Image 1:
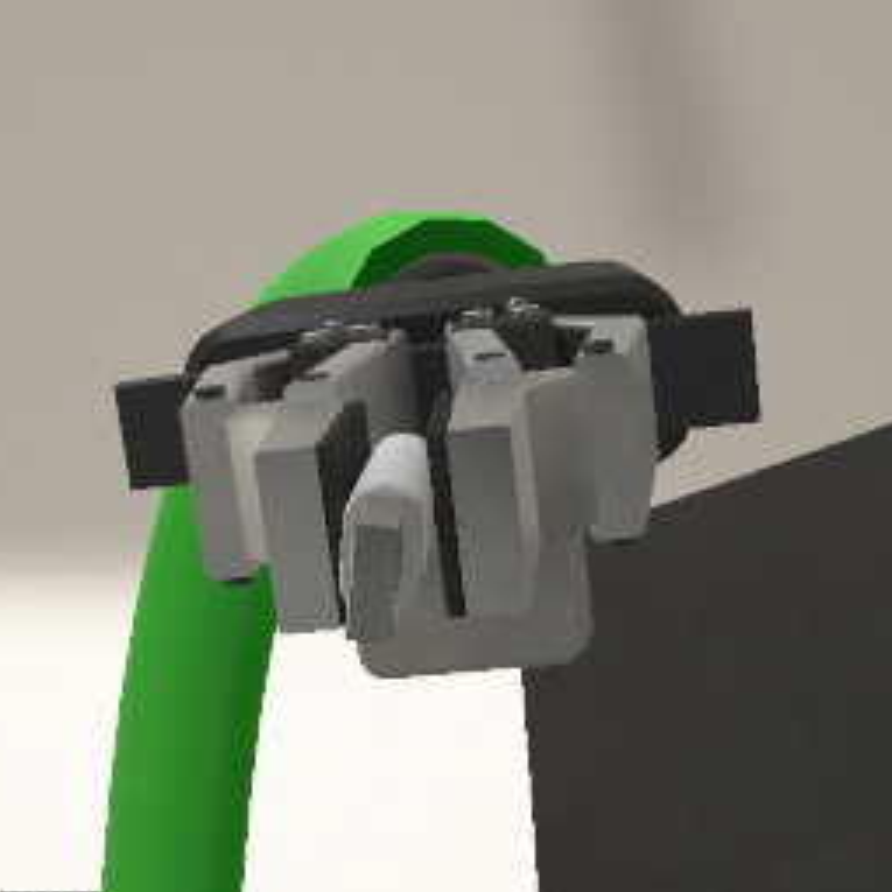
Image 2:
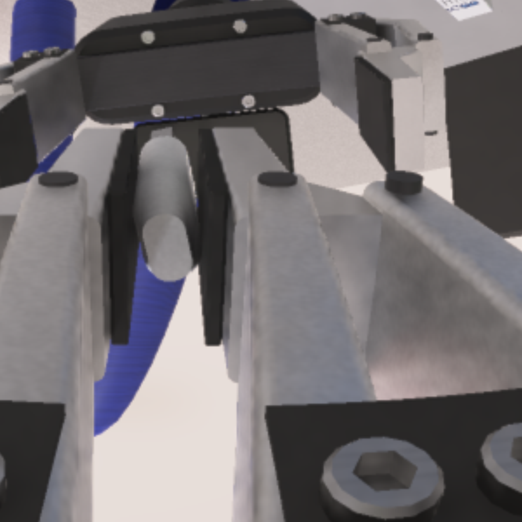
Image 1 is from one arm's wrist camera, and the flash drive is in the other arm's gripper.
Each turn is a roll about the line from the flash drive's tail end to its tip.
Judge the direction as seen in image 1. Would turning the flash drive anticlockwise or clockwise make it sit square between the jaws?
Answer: Anticlockwise
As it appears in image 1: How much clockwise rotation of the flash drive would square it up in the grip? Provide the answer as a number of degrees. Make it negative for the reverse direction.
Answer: -12.2
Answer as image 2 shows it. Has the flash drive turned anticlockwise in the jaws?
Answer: Yes
